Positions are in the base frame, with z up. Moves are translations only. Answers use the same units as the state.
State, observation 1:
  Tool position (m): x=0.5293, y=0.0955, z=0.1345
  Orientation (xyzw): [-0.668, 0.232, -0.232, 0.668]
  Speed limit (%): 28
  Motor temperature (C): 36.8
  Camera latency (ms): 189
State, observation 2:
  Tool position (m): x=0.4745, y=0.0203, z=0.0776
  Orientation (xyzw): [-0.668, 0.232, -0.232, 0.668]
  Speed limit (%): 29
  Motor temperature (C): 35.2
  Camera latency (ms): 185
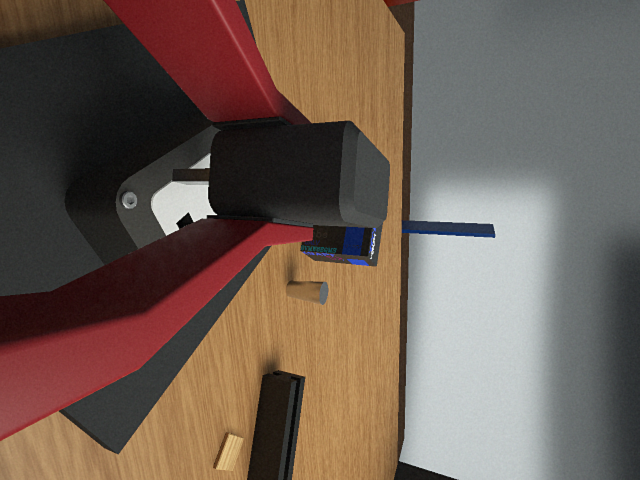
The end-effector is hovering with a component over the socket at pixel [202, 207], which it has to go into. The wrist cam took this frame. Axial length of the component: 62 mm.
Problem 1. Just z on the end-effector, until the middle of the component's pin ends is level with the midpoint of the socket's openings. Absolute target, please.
x=0.4745, y=0.0203, z=0.0653
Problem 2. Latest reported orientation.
[-0.668, 0.232, -0.232, 0.668]
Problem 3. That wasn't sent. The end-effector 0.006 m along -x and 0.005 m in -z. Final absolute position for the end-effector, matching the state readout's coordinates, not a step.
x=0.4685, y=0.0203, z=0.0726
